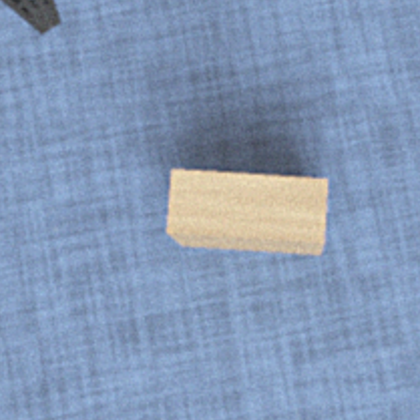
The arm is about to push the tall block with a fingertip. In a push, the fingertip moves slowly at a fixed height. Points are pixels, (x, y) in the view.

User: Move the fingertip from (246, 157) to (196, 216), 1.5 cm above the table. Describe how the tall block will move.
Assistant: It slides, and turns counterclockwise by about 25° (seen from above).
